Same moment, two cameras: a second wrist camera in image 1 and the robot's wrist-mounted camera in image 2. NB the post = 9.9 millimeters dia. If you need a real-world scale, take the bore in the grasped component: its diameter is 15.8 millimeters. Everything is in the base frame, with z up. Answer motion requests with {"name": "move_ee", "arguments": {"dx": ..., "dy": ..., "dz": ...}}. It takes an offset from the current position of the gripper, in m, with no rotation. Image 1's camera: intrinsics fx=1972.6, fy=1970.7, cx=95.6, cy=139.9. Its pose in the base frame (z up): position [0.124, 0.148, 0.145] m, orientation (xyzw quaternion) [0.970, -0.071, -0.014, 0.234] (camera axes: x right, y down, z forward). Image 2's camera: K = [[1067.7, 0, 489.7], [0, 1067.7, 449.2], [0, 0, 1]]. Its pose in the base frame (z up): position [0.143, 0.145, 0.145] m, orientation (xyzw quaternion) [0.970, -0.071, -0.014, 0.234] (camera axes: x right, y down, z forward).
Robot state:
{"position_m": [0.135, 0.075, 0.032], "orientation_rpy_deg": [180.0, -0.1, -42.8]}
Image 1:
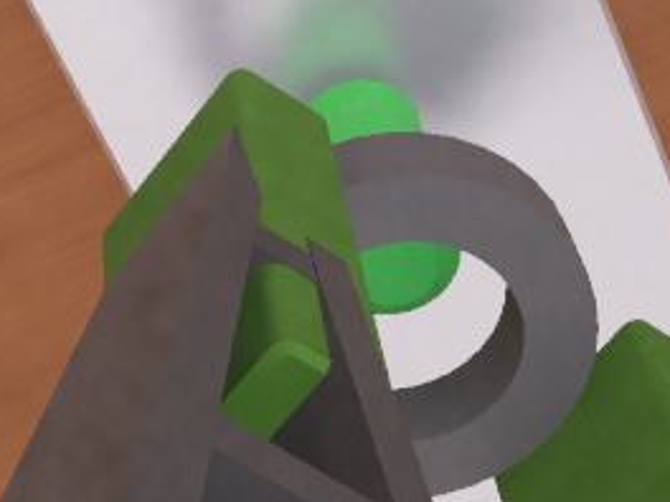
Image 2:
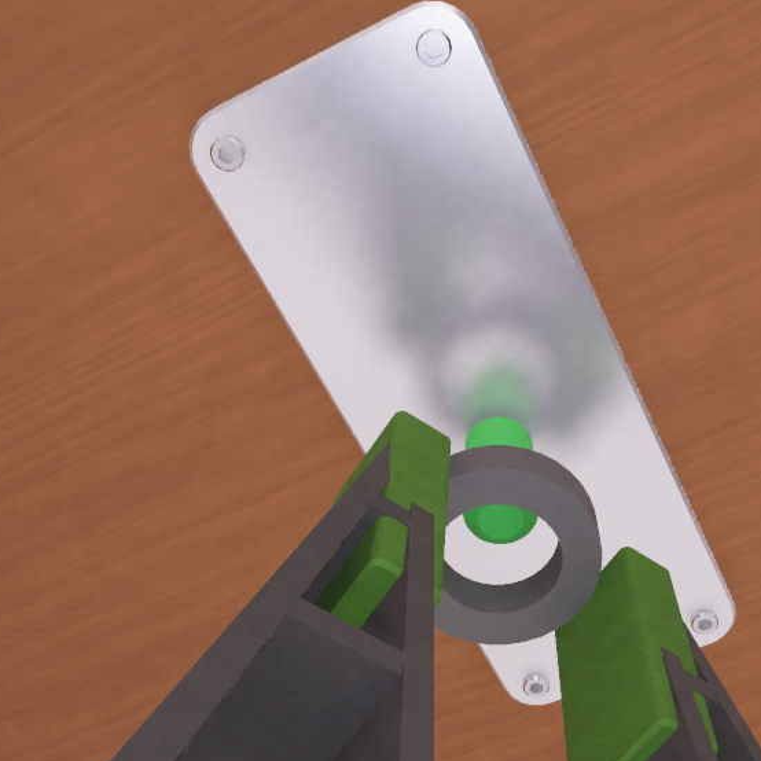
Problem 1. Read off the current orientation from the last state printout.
[180.0, -0.1, -42.8]
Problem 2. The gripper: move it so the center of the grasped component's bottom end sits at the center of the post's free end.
{"name": "move_ee", "arguments": {"dx": 0.001, "dy": 0.001, "dz": -0.002}}
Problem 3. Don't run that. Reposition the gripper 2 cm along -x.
{"name": "move_ee", "arguments": {"dx": -0.020, "dy": 0.000, "dz": 0.000}}
